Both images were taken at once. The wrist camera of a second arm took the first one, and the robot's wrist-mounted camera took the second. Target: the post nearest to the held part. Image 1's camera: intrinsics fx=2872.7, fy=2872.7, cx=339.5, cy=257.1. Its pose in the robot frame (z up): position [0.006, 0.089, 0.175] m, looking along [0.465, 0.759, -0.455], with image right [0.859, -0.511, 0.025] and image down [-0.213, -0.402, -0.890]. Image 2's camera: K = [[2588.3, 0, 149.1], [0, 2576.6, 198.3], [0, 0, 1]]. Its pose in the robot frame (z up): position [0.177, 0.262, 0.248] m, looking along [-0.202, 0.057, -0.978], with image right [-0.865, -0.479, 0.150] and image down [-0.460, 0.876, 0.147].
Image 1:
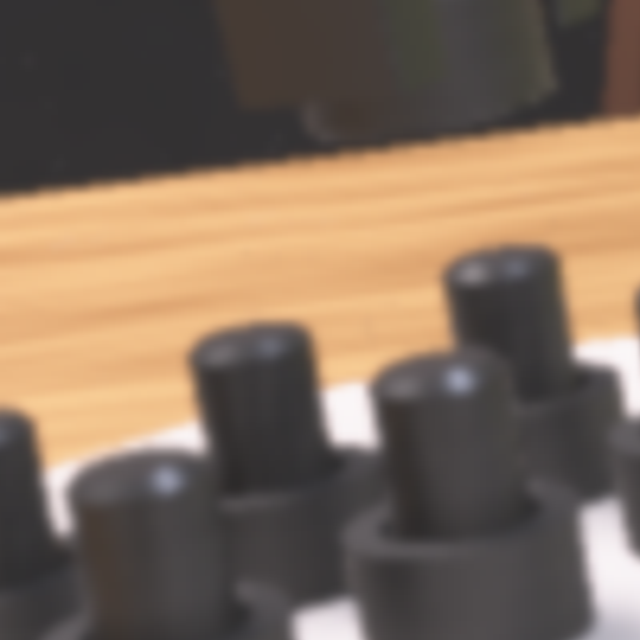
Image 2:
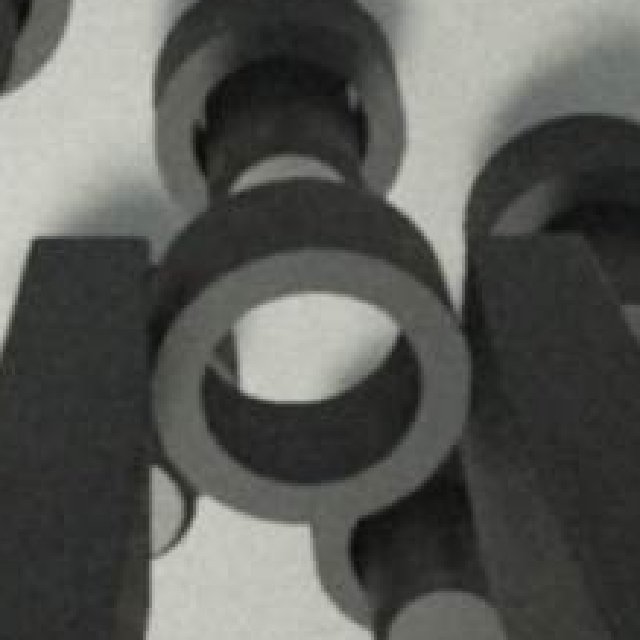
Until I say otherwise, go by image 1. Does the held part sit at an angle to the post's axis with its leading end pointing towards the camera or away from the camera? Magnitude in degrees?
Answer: away, 1°

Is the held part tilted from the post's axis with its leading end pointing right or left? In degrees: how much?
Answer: right, 1°

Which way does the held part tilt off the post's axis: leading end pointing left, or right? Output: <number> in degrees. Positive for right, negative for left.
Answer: 1

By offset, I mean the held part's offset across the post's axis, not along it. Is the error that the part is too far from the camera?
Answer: No

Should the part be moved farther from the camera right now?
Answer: Yes

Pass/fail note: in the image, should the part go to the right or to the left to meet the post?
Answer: To the left
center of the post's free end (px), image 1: [434, 362]
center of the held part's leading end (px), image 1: [430, 110]
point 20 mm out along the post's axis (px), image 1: [395, 136]
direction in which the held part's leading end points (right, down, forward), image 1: [0.18, 0.96, 0.21]
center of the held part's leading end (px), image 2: [297, 311]
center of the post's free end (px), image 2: [289, 214]
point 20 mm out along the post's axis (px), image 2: [305, 340]
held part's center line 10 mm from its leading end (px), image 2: [310, 384]
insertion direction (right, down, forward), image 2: [-0.01, -0.44, 0.90]
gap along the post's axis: 21.8 mm
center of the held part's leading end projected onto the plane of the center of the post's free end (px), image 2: [281, 175]
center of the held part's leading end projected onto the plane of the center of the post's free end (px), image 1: [472, 359]
